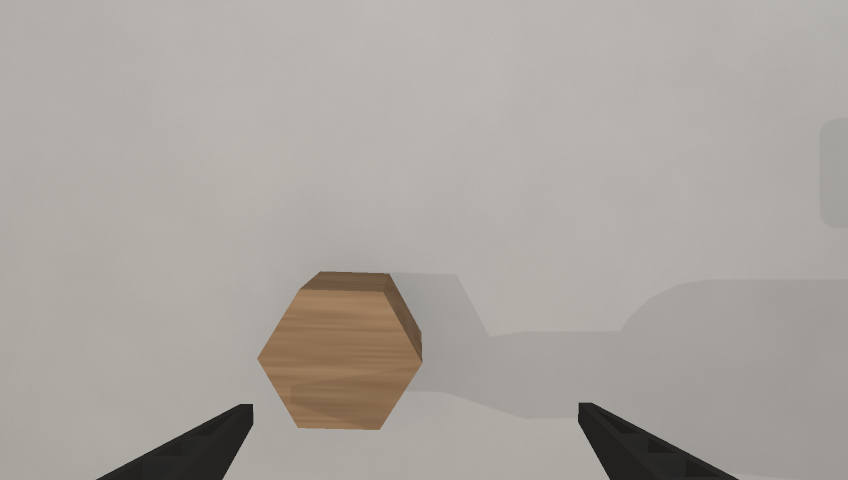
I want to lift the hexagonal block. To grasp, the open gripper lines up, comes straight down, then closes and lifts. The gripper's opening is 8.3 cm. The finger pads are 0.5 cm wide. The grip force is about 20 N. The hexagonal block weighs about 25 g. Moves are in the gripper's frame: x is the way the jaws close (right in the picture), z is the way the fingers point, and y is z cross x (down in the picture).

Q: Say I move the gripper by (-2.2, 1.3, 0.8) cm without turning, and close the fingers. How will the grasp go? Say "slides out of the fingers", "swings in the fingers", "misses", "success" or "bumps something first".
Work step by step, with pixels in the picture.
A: Open fingertips: (185, 444) and (488, 442)
Their height above the table: 3.4 cm
Way in: clear.
Between the pads: nothing. They close 0.5 cm short of it.
Answer: misses
